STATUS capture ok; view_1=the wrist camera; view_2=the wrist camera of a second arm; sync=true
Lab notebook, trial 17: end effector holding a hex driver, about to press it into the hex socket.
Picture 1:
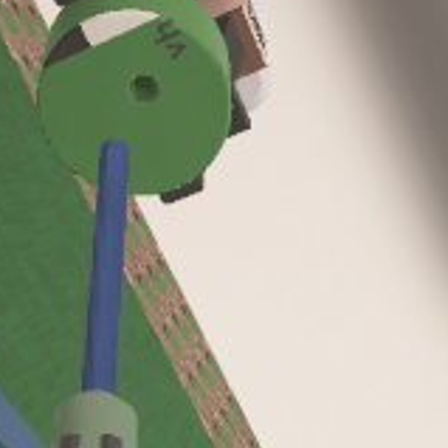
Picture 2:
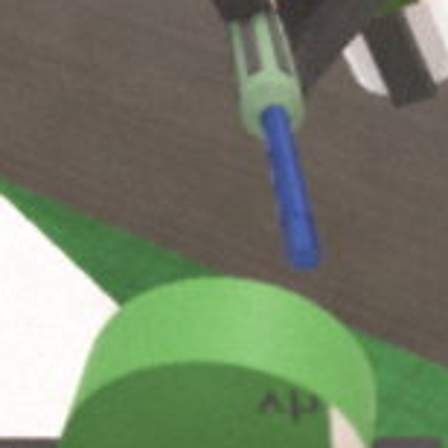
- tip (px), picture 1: [115, 148]
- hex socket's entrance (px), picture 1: [142, 90]
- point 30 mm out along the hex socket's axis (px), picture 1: [138, 172]
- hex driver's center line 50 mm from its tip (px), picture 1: [99, 378]
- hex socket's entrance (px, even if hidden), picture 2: [252, 371]
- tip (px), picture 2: [304, 258]
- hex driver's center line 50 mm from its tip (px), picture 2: [276, 127]
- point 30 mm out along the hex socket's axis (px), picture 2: [274, 238]
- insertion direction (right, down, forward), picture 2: [0.00, 0.61, -0.79]
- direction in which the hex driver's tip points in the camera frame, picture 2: [0.18, 0.51, -0.84]
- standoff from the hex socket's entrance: 2.8 cm
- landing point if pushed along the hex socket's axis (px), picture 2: [289, 384]
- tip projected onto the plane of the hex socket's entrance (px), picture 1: [121, 73]

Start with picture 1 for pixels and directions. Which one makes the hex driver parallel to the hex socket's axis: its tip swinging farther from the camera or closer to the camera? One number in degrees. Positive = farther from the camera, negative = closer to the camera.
12

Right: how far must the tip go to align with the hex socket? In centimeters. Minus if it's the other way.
0.4

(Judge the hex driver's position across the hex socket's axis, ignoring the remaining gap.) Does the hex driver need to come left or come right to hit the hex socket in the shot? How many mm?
Right, 4 mm

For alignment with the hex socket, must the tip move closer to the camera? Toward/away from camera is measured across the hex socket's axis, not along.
no

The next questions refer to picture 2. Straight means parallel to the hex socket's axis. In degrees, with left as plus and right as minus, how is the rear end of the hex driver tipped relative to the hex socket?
+9°
